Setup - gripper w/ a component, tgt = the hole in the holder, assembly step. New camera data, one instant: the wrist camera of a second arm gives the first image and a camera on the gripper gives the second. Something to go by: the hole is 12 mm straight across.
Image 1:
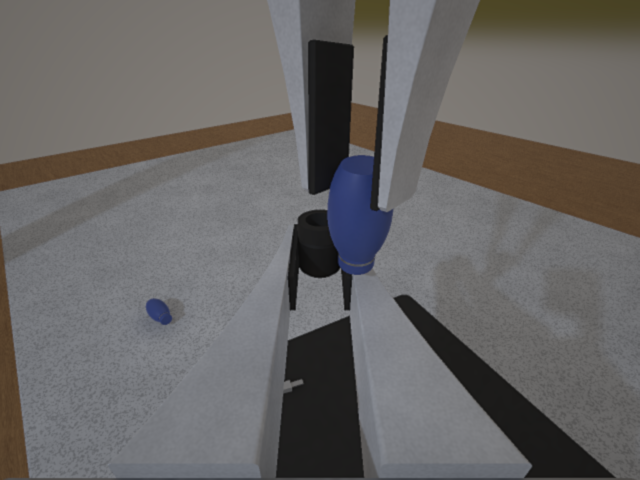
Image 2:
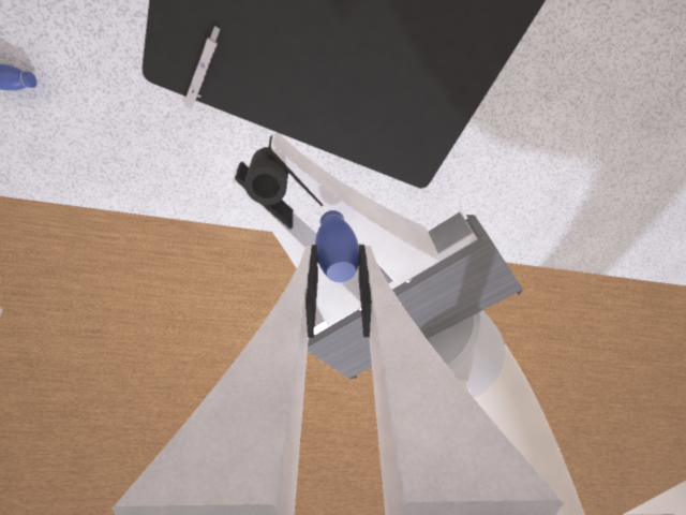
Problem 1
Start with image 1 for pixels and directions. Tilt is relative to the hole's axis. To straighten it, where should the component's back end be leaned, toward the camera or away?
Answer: It should be leaned away from the camera.
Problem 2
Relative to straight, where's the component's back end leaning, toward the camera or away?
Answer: It's leaning toward the camera.
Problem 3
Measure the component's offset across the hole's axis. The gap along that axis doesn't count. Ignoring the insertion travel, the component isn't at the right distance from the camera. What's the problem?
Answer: It's too close to the camera.
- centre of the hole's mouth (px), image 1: [319, 219]
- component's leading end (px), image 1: [356, 263]
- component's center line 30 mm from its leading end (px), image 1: [362, 181]
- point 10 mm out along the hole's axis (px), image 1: [319, 196]
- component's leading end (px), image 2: [332, 219]
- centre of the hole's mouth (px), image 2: [265, 186]
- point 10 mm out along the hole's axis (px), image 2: [263, 197]
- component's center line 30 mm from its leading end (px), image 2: [339, 264]
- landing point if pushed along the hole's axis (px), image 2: [331, 218]
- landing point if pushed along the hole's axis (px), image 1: [356, 265]
